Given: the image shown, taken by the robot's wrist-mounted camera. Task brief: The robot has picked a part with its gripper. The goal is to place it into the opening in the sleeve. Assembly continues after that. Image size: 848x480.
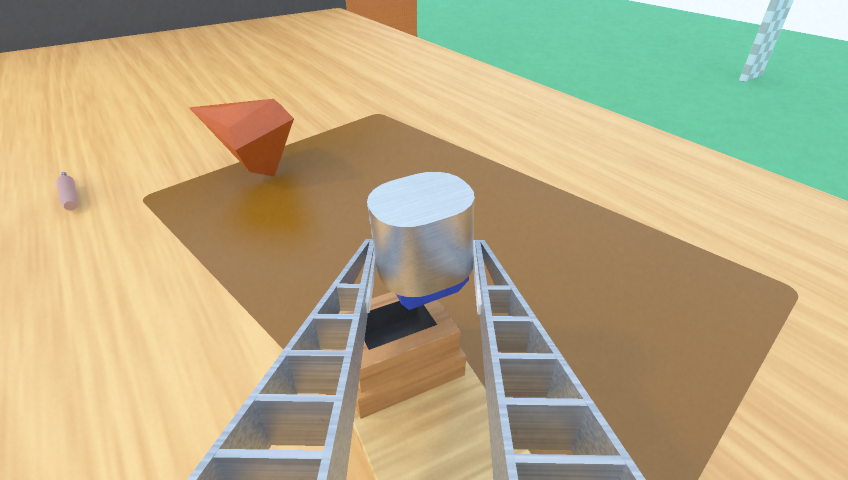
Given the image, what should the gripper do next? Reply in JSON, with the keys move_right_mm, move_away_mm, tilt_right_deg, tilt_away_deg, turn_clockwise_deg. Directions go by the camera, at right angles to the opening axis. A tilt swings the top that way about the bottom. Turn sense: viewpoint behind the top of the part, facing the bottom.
{"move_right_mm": -12.4, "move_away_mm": -5.7, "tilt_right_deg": 3, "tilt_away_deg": 1, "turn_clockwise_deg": -2}
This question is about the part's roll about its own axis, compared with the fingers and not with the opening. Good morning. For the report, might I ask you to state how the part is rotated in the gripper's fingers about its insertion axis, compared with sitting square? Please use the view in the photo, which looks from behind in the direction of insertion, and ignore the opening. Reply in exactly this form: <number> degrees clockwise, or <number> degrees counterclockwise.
26 degrees counterclockwise
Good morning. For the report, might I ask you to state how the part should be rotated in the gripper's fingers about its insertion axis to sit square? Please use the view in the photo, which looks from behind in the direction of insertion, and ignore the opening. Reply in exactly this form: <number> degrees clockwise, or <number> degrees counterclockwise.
26 degrees clockwise
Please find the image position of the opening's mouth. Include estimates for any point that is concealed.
(394, 320)
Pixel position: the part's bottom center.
(426, 289)
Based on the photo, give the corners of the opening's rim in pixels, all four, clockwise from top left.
(352, 316), (416, 294), (437, 324), (368, 350)
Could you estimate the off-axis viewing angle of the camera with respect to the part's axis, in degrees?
46
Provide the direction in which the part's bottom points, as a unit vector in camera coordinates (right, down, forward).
[0.05, 0.79, 0.62]
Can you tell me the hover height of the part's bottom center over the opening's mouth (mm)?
9.9
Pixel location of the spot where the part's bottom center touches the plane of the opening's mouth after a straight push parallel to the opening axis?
(426, 308)
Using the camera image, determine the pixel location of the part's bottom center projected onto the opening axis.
(393, 301)
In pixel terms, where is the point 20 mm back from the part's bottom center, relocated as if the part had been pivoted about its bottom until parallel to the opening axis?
(426, 247)
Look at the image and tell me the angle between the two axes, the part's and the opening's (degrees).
3
